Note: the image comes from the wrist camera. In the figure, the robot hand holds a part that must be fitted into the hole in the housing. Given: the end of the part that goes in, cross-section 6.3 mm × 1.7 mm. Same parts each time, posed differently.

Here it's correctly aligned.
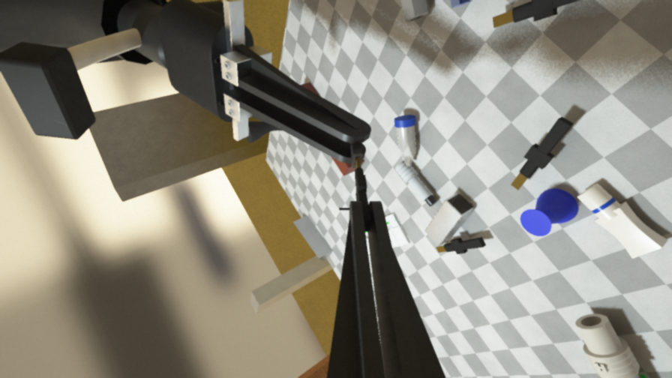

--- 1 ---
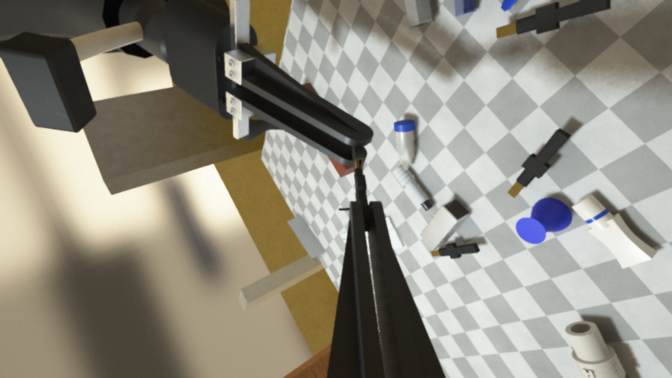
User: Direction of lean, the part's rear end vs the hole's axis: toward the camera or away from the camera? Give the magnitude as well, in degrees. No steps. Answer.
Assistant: 0°
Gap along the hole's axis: 0.3 mm

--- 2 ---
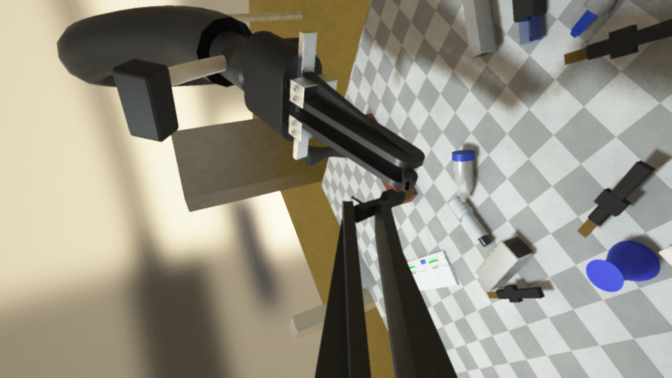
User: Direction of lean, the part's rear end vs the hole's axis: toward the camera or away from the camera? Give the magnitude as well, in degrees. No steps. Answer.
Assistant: Toward, 20°
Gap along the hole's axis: 3.9 mm

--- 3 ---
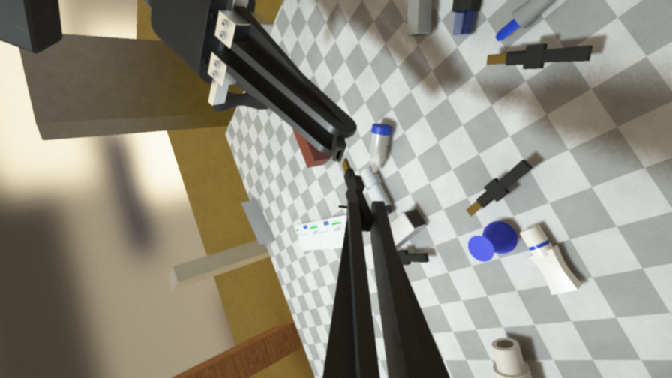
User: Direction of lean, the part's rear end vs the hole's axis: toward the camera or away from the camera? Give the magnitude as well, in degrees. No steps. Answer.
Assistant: 0°
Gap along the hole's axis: 4.2 mm

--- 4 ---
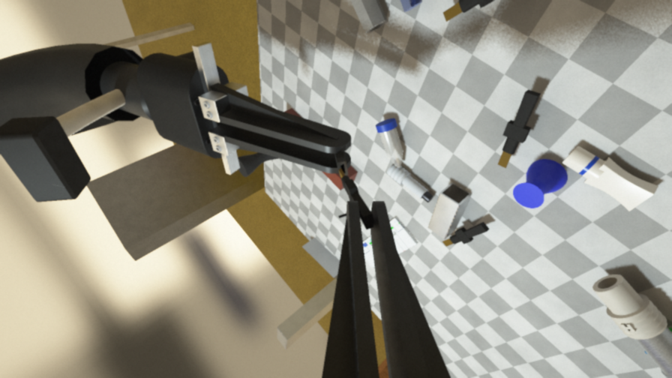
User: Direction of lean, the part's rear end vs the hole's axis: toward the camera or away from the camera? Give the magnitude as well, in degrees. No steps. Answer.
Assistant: Toward, 4°
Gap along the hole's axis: 4.1 mm

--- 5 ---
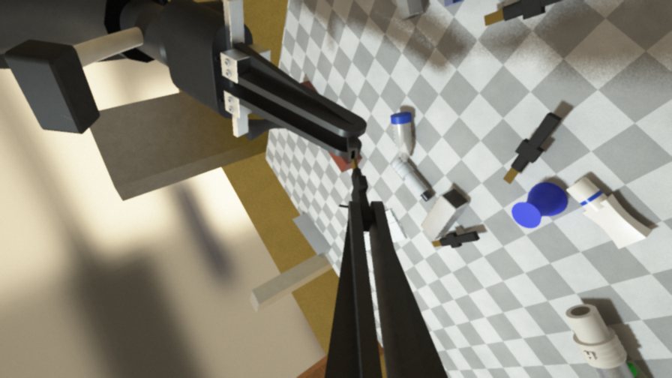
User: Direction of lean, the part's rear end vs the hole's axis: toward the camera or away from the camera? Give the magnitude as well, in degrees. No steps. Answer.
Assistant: 0°
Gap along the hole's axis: 8.1 mm
